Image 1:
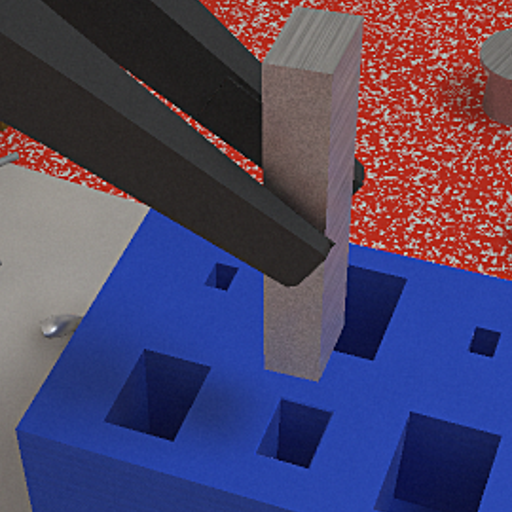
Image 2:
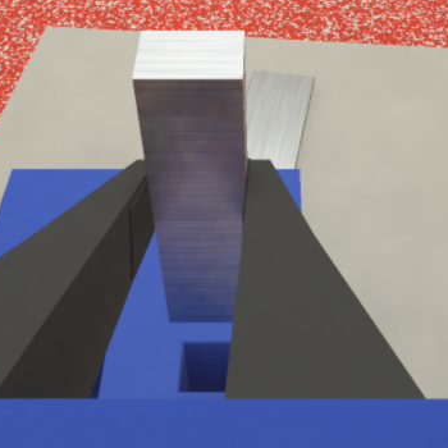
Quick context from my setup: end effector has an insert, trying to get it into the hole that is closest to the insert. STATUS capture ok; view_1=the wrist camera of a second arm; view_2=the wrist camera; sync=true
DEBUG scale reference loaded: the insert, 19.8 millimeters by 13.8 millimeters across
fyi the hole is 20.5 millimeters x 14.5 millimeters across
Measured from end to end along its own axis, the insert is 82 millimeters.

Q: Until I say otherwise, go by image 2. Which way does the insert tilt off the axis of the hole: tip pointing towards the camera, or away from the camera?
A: Away
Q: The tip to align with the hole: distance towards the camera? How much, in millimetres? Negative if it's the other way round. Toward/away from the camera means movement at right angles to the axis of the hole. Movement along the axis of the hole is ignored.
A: +1
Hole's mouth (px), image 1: x=294, y=431
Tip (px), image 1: x=304, y=347
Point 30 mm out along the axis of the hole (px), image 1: x=301, y=352
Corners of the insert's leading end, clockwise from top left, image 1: x=290, y=314, x=343, y=326, x=318, y=382, x=264, y=369
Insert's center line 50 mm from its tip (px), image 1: x=309, y=177
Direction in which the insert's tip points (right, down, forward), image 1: [0.08, 0.58, 0.81]
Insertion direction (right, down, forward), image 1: [0.04, 0.57, 0.82]
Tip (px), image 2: x=210, y=298
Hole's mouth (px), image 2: x=218, y=366
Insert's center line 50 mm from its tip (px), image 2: x=199, y=167
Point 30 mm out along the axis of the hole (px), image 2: x=213, y=302
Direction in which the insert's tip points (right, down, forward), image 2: [0.00, 0.75, 0.66]
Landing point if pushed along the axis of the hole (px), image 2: x=215, y=364
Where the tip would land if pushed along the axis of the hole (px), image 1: x=297, y=430
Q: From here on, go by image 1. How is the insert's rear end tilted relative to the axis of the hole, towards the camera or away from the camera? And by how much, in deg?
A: Away, 1 deg
